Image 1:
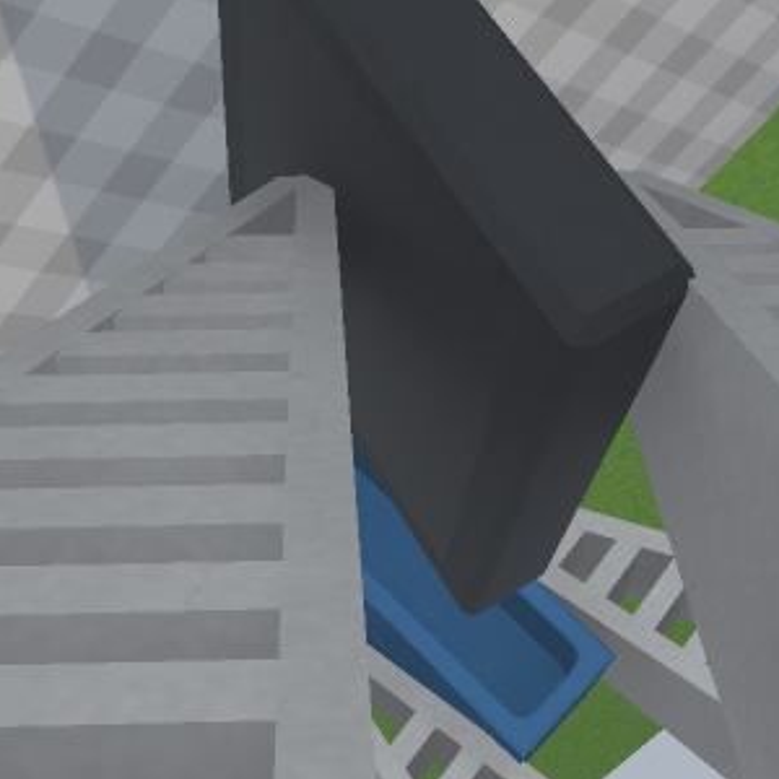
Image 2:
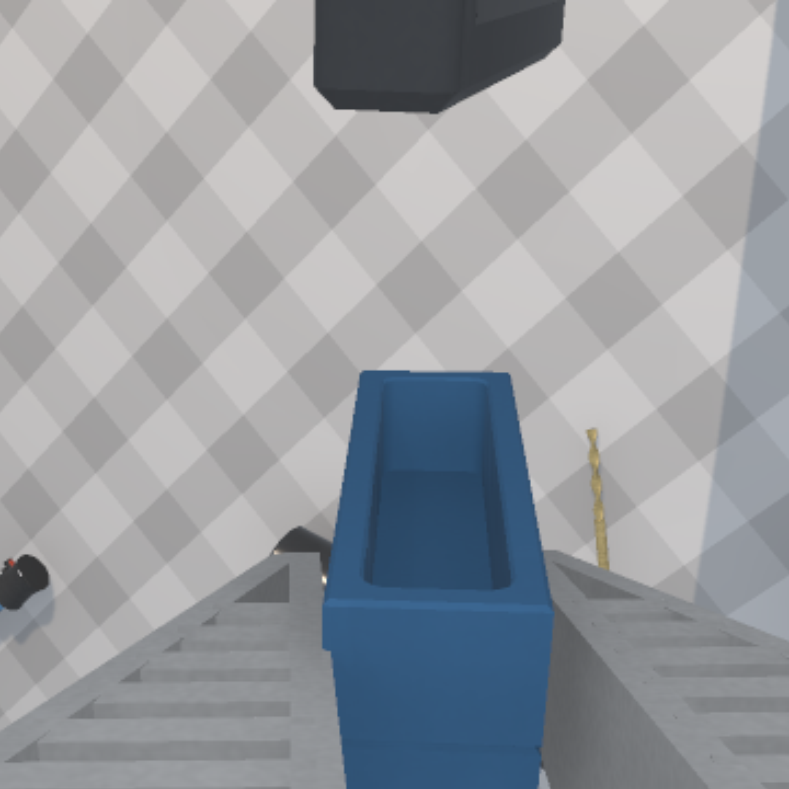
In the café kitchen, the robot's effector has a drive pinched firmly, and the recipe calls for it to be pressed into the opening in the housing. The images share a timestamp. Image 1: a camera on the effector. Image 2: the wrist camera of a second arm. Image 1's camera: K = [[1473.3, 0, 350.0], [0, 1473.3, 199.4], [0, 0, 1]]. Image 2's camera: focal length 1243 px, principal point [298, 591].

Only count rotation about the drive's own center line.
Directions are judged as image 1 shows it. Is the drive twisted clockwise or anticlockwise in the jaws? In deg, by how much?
30° anticlockwise

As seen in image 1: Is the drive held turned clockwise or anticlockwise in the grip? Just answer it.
anticlockwise

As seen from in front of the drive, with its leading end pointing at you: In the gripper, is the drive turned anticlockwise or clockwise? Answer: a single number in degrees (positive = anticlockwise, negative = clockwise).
-30
